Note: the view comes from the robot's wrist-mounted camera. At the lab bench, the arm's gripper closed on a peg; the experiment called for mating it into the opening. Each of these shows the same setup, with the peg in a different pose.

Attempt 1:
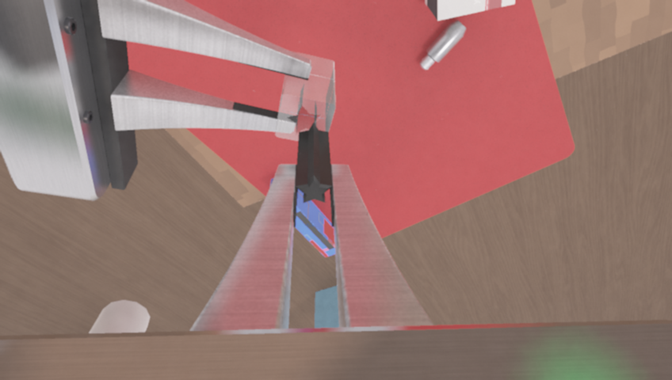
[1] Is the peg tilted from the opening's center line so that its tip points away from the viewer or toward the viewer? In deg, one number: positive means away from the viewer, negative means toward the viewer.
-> +7

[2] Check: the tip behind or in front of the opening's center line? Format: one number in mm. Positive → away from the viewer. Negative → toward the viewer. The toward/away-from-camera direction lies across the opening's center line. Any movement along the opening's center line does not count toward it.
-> +6

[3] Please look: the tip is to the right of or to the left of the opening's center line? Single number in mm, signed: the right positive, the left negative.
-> +4
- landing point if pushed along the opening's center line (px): (313, 134)
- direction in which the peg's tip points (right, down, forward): [-0.05, -0.60, 0.80]

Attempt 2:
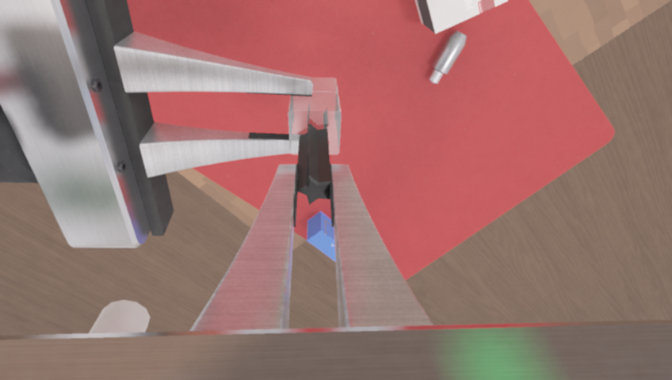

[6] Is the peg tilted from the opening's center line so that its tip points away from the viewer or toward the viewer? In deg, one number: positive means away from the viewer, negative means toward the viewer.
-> 0

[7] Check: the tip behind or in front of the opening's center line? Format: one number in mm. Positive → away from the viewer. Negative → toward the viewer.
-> 0

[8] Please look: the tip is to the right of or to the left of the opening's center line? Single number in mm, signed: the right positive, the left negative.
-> 0
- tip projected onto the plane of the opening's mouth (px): (314, 133)
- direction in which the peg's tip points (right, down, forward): [-0.05, -0.60, 0.80]

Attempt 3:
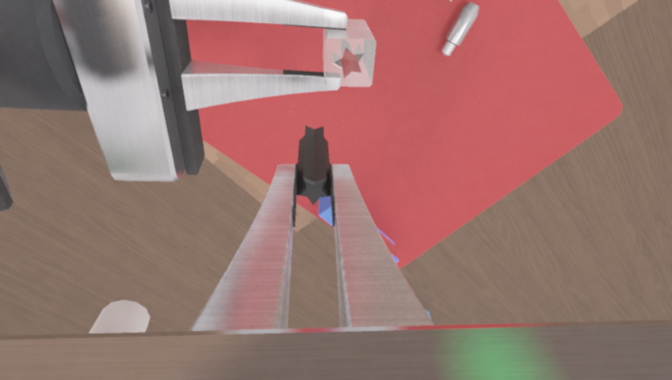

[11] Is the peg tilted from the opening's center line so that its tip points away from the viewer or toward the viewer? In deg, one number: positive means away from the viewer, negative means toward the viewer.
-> 0

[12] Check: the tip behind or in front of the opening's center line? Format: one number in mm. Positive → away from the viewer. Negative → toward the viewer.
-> +19

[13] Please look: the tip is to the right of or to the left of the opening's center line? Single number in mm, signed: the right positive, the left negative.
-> -18
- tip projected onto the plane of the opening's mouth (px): (313, 110)
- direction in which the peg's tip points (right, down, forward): [-0.05, -0.60, 0.80]

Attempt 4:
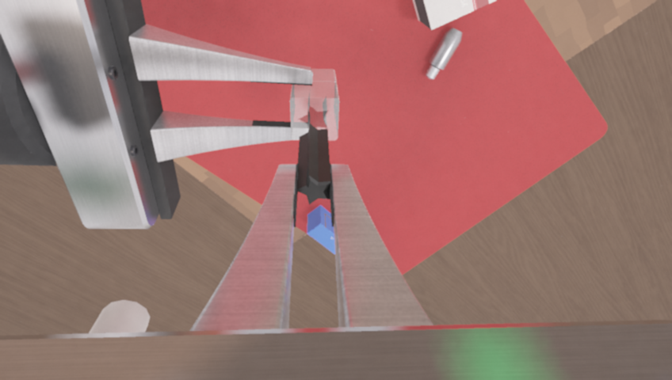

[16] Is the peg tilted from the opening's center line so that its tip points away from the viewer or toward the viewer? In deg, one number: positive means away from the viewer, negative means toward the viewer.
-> 0

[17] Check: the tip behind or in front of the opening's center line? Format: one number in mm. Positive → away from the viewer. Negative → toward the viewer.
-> 0

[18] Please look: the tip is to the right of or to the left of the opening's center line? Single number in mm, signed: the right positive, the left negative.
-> 0
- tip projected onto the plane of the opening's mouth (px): (314, 120)
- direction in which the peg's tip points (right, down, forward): [-0.04, -0.59, 0.80]
